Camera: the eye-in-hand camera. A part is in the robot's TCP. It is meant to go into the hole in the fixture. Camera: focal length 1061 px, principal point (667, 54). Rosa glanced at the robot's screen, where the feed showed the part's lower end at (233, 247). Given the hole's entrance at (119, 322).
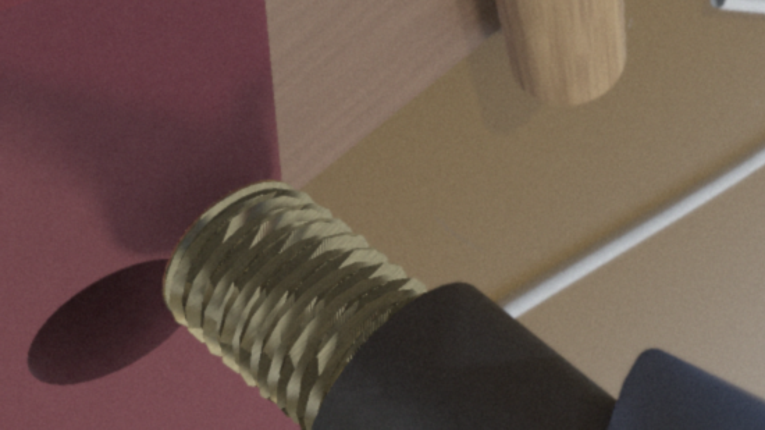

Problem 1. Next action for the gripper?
Swing the part's tail end 10° left and 6° to the far side, pivoting on its tip. Shift the part 0.0118 m left and 0.0081 m to the far side. Then slide it straight in.
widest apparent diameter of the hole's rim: 196 px
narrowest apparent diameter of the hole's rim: 89 px
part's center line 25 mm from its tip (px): (418, 399)
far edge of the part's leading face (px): (256, 284)
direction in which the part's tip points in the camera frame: [-0.80, -0.45, 0.40]
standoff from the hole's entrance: 0.0049 m
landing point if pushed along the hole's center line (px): (208, 213)
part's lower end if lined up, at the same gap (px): (143, 358)
